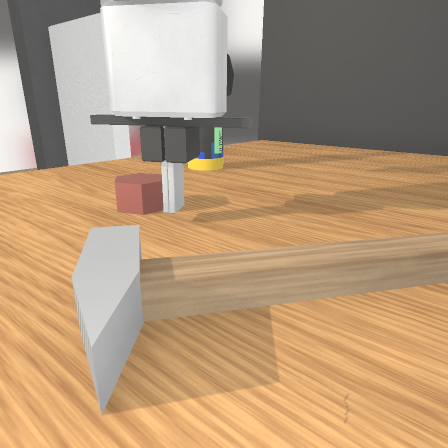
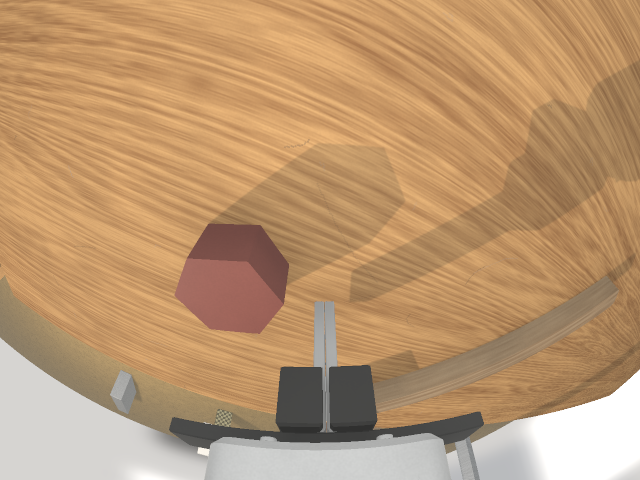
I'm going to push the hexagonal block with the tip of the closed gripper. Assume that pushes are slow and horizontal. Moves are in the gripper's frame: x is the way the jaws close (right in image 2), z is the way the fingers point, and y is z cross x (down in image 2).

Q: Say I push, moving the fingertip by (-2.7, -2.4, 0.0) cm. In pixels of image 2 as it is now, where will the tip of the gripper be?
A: (259, 277)

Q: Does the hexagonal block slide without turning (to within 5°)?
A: No.
